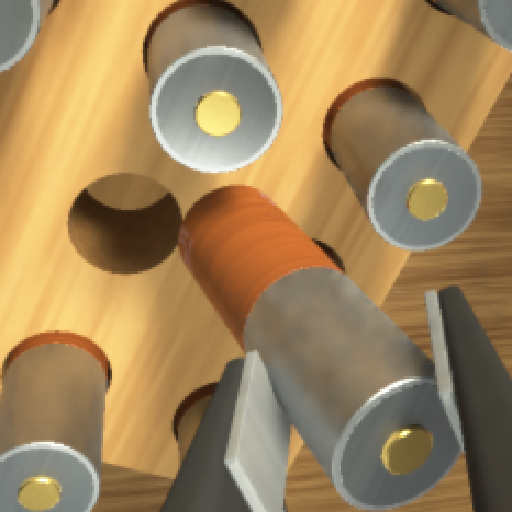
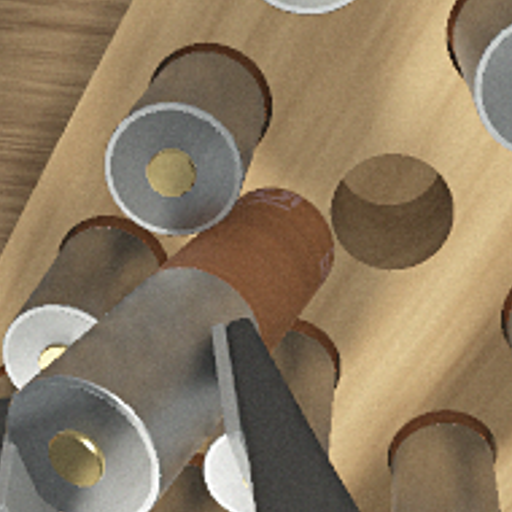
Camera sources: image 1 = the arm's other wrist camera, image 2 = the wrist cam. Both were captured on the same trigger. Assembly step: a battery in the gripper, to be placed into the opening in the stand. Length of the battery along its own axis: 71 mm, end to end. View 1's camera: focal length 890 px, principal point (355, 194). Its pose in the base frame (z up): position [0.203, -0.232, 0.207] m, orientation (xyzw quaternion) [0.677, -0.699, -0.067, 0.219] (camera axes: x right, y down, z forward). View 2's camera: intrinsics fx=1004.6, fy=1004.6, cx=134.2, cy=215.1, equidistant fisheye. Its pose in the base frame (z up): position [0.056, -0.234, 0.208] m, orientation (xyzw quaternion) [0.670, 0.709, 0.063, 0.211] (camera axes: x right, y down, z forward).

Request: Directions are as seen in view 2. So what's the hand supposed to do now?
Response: Swing the battery's rear end 14° right, pivoting on its leading end. Shift the battery 2.02 cm right and 0.22 cm closer to the camera. Then guide it straight in.
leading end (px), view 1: (229, 233)
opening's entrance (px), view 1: (126, 224)
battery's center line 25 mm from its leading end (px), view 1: (277, 291)
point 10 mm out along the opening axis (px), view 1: (125, 246)
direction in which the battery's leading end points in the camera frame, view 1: [-0.45, -0.37, 0.82]
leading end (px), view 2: (277, 244)
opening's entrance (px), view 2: (392, 213)
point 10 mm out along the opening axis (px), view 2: (393, 234)
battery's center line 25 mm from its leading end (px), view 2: (223, 302)
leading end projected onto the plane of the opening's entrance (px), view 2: (283, 215)
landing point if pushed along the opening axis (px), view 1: (224, 206)
